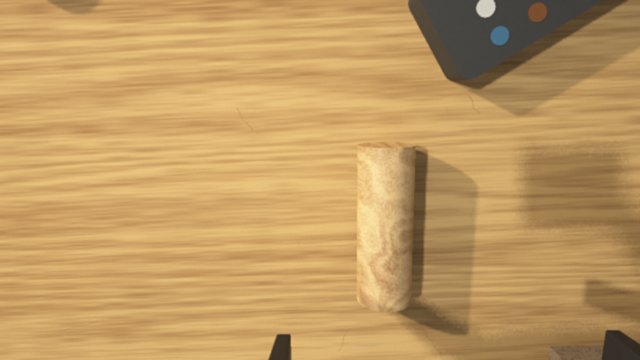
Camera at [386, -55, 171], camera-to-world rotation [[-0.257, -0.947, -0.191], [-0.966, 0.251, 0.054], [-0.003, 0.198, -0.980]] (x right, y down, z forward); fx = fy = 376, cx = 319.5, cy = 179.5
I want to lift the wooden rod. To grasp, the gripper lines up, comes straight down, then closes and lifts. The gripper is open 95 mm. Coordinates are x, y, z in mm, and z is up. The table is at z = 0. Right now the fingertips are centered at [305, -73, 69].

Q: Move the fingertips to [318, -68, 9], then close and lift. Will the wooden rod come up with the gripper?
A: Yes.
